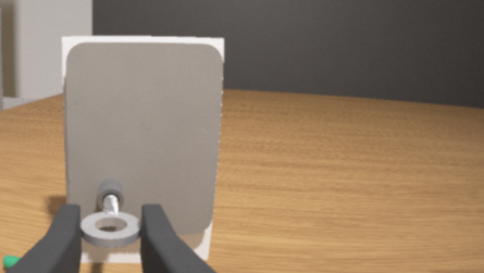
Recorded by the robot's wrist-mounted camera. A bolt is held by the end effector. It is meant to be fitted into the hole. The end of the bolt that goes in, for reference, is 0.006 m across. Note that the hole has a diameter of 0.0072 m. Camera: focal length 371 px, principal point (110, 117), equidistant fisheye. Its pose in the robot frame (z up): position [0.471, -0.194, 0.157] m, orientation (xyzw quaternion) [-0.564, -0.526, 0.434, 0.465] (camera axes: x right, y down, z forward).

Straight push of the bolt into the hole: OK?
Yes. It's lined up and straight, so guide it straight in.
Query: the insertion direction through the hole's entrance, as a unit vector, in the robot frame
[-1.00, 0.07, 0.00]
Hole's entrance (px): (110, 201)
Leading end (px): (110, 201)
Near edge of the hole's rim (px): (110, 193)
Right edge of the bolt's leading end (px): (118, 201)
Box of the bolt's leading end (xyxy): [103, 195, 118, 208]
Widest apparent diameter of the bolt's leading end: 14 px
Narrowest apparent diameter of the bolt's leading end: 13 px
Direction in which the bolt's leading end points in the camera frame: [0.00, -0.19, 0.98]
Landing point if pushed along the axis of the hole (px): (110, 201)
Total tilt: 0.0°
